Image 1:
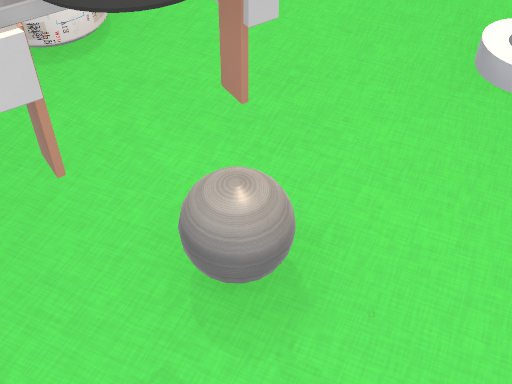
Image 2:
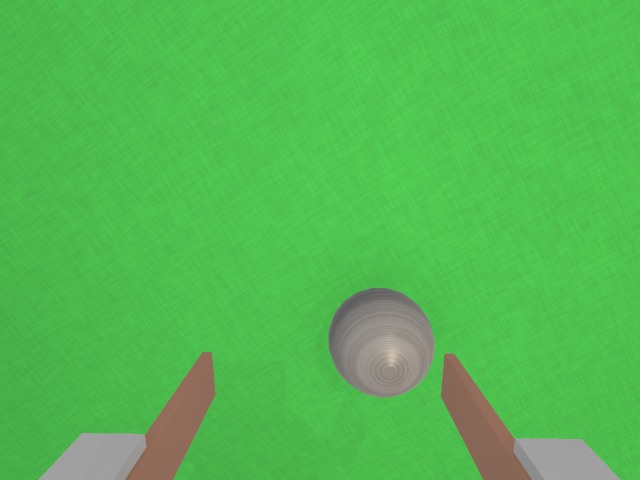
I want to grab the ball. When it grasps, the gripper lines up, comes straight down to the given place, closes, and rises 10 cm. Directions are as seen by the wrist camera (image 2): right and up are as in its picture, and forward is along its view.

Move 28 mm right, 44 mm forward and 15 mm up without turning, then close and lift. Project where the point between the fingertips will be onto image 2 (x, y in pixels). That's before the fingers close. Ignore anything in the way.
(384, 302)

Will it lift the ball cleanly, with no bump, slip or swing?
No.

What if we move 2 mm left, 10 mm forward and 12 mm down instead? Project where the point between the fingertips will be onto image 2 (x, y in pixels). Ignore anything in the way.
(321, 394)

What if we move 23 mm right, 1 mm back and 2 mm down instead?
(398, 381)
